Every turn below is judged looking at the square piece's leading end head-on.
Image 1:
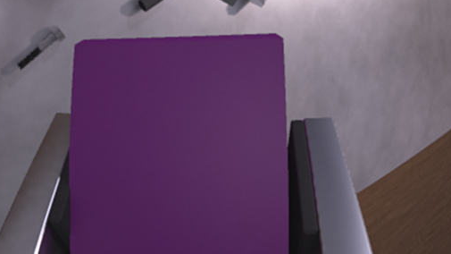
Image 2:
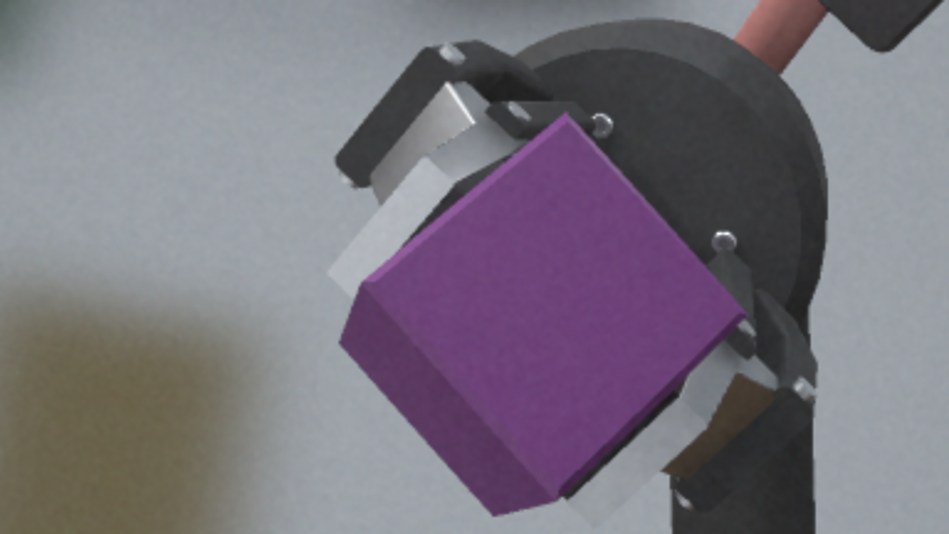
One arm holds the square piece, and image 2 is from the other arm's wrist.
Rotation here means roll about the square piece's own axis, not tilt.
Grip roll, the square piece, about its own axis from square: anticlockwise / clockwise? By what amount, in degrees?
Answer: 4° clockwise
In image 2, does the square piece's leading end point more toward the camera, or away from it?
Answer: toward
